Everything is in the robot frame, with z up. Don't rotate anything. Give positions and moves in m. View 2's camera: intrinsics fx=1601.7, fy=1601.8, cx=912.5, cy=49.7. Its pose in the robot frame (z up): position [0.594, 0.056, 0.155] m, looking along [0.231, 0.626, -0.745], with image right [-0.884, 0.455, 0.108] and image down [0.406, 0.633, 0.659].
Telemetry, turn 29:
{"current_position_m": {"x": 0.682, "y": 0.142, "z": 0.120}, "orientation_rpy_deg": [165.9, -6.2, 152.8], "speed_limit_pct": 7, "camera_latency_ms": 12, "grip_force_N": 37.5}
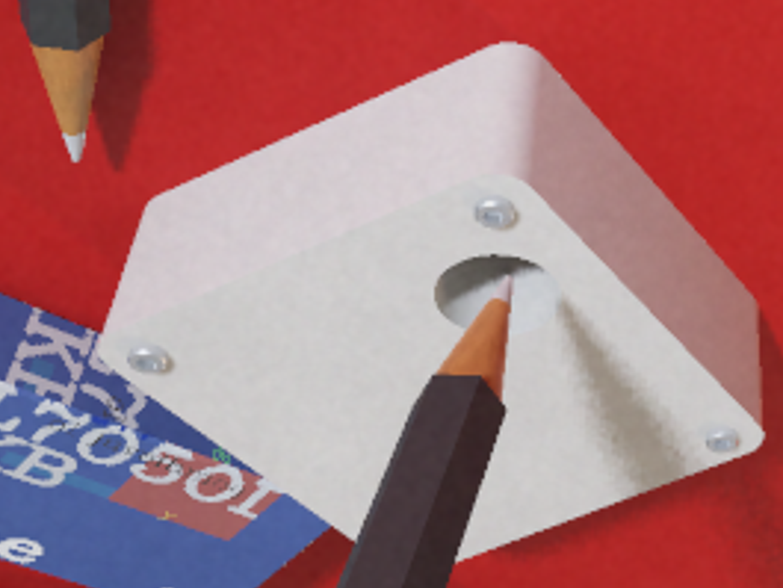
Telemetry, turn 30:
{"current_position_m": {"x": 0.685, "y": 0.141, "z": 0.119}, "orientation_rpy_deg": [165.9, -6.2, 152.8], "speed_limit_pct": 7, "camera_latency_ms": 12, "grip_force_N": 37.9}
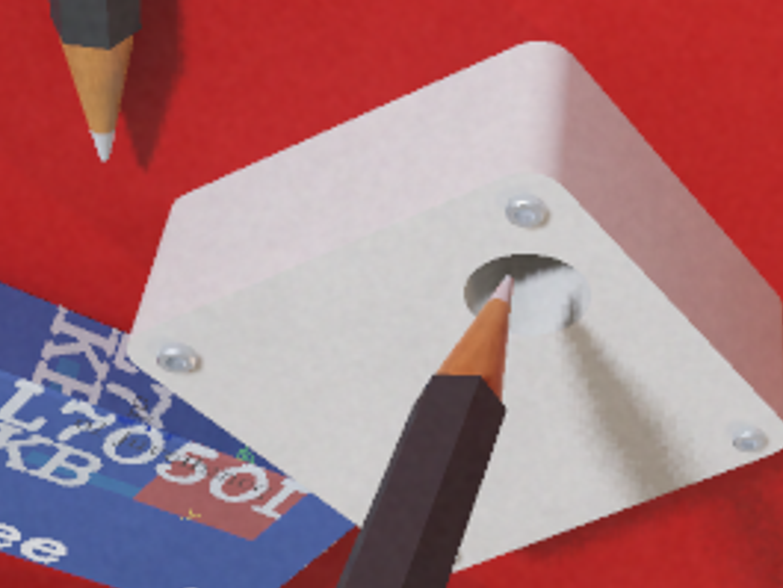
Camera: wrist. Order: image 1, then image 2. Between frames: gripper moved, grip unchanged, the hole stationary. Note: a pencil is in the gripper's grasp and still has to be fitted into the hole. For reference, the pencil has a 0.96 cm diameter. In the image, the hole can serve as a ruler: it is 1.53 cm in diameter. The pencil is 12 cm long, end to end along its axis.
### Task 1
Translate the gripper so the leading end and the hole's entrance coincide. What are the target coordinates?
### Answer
{"x": 0.691, "y": 0.151, "z": 0.112}
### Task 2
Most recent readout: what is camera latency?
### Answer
12 ms
